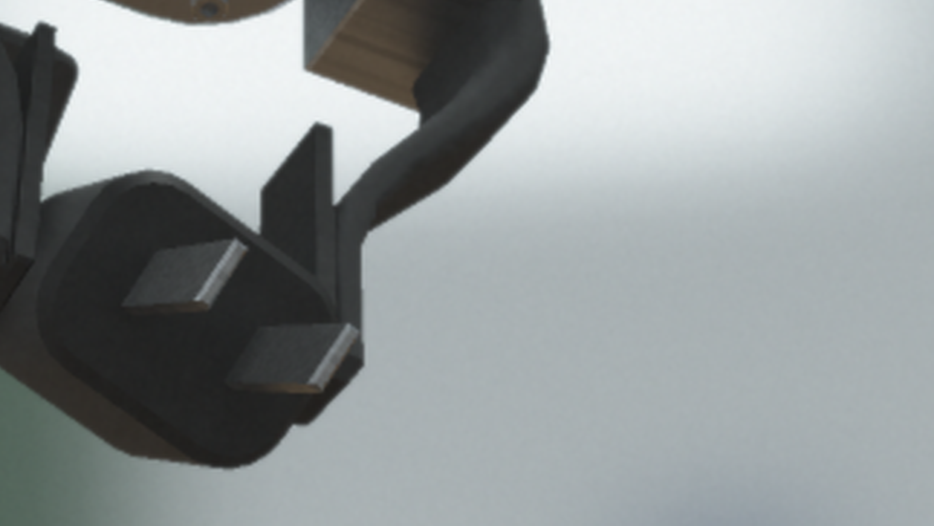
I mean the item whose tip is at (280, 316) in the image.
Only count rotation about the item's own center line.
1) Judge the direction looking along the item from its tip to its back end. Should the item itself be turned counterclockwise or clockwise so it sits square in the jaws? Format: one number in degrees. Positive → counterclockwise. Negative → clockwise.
16.3
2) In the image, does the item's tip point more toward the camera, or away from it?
toward
